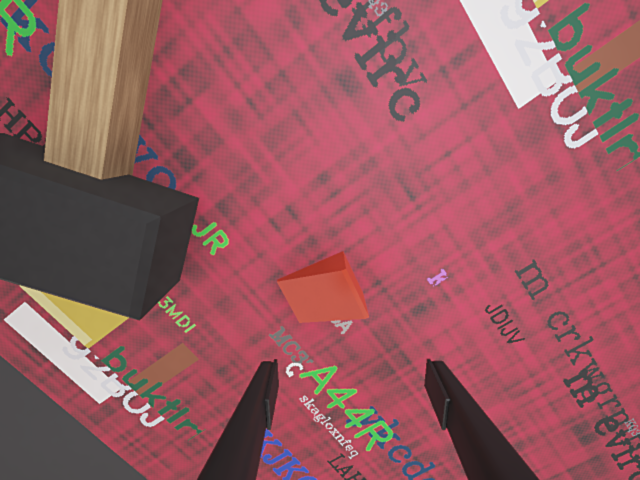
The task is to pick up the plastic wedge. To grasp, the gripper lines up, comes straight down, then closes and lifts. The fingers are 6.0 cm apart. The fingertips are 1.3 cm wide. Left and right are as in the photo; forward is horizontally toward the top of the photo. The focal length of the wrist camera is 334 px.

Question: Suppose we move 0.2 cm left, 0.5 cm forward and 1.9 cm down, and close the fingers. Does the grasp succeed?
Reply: No

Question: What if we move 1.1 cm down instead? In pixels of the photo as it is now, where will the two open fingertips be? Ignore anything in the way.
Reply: [281, 355] and [417, 354]
